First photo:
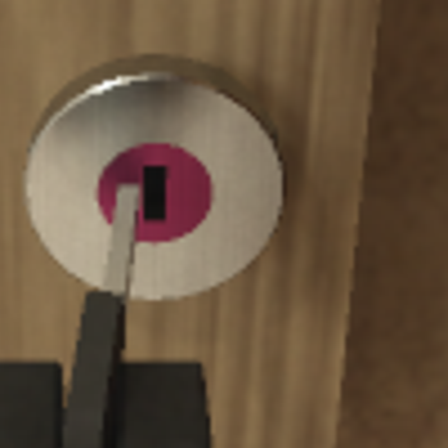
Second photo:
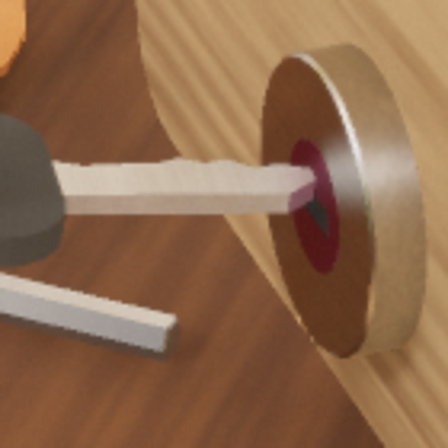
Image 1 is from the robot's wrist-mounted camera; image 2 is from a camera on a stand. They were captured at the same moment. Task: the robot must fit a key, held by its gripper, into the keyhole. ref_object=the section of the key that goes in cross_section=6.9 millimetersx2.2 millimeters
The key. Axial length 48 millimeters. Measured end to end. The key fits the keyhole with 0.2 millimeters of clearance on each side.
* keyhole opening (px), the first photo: (154, 193)
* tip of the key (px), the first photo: (131, 193)
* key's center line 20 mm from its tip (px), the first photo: (112, 319)
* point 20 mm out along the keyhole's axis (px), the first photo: (158, 296)
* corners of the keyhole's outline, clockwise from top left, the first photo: (143, 164), (167, 165), (165, 222), (142, 221)
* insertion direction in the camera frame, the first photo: [0.02, -0.47, 0.88]
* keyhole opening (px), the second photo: (314, 206)
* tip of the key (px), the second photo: (311, 184)
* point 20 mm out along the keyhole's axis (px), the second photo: (112, 242)
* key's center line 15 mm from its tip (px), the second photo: (154, 185)
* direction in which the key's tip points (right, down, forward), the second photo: [0.98, -0.02, 0.17]
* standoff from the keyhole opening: 0.4 mm
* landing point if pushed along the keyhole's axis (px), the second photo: (316, 183)
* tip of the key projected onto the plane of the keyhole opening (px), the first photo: (131, 191)
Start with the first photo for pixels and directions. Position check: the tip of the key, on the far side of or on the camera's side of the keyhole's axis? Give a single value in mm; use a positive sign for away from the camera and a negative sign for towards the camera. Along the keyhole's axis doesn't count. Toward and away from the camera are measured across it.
-0.3
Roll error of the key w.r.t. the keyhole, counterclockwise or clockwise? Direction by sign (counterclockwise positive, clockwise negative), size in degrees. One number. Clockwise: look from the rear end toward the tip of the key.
0
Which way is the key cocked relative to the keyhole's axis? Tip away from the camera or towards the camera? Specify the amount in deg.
8° towards
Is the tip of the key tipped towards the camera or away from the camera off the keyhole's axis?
towards
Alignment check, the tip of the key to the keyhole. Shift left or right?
right
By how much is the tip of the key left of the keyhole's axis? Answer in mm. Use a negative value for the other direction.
+2.6
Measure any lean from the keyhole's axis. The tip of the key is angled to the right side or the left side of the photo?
It is angled to the right side.
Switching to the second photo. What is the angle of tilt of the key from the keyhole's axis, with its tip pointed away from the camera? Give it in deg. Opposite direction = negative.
-4
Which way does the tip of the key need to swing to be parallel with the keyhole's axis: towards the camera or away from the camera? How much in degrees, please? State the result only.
4° away
